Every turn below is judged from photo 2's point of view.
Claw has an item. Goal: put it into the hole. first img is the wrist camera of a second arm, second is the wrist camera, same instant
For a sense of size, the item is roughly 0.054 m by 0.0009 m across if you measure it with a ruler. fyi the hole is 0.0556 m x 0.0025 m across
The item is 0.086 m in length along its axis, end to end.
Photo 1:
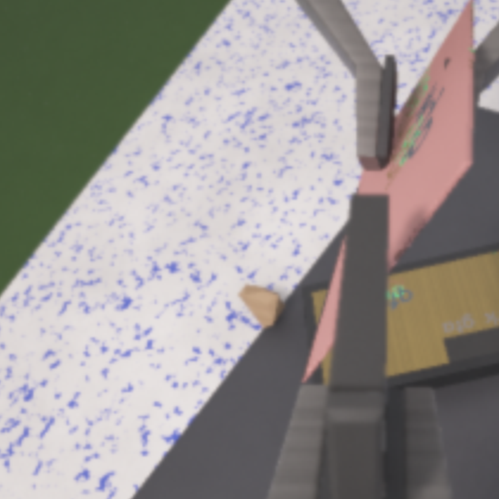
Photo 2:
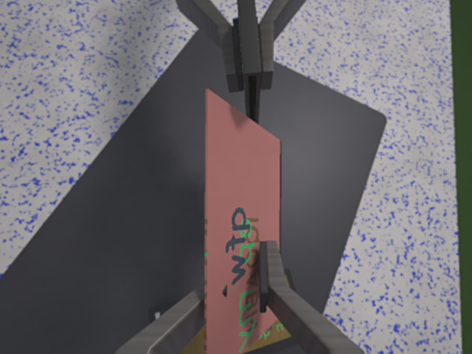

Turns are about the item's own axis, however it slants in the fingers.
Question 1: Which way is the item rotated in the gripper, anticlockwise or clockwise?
anticlockwise
